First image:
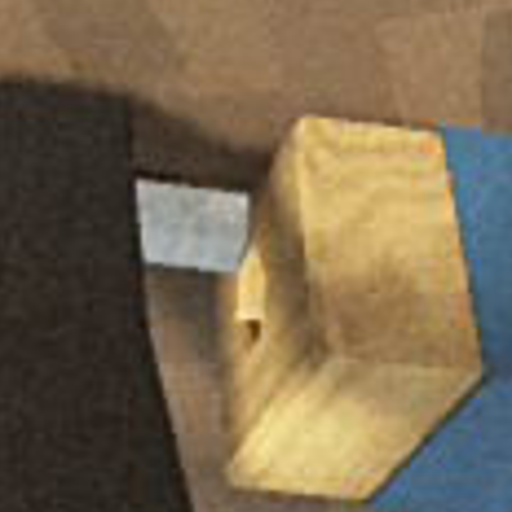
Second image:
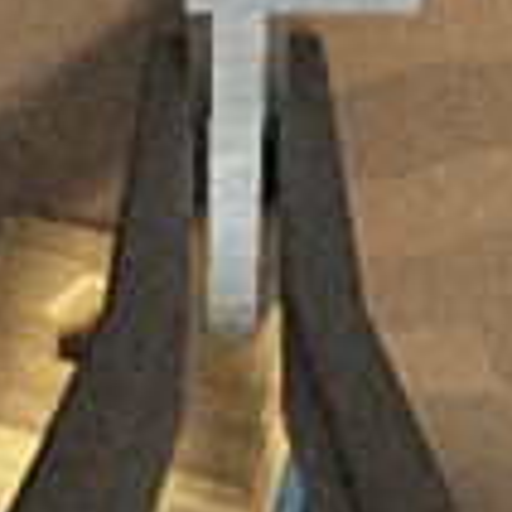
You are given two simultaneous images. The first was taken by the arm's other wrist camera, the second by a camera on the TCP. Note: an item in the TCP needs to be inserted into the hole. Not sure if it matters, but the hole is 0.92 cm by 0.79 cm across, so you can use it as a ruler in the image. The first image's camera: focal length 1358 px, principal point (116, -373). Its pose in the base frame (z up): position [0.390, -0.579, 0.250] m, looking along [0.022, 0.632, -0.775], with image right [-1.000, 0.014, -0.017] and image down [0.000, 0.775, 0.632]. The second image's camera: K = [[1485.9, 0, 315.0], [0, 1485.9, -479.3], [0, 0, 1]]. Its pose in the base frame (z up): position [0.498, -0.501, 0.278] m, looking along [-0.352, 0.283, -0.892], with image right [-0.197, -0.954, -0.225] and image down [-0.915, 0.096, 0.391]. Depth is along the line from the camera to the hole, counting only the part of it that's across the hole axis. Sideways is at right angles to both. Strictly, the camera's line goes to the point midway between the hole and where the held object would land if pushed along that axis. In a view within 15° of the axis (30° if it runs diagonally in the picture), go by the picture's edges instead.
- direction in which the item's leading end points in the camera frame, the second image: [-0.04, 0.91, 0.41]
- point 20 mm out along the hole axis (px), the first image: (66, 277)

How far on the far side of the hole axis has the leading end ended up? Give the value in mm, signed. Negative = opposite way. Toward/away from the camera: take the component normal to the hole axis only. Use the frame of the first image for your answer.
-12

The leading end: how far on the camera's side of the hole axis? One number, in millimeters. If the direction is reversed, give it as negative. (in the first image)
12
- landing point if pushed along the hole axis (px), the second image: (231, 345)

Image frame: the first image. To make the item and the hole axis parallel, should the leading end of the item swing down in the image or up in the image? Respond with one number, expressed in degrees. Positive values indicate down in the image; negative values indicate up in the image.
-0.3
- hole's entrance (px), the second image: (96, 320)
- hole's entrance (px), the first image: (250, 299)
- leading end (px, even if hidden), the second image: (231, 309)
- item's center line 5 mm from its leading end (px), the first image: (192, 220)
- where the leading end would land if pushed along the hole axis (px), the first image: (287, 232)
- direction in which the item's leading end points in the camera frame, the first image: [0.97, 0.19, 0.13]
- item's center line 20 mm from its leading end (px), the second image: (235, 155)
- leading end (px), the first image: (240, 226)

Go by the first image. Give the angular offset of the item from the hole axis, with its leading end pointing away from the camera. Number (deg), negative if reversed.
0.6
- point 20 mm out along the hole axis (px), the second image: (89, 171)

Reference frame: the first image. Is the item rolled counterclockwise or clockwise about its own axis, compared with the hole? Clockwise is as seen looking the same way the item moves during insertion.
counterclockwise

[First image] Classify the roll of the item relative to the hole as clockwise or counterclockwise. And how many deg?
counterclockwise, 15.4°

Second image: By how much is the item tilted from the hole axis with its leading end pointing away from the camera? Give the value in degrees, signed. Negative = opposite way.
0.2

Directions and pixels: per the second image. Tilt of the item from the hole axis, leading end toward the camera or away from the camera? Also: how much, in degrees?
away, 0.2°
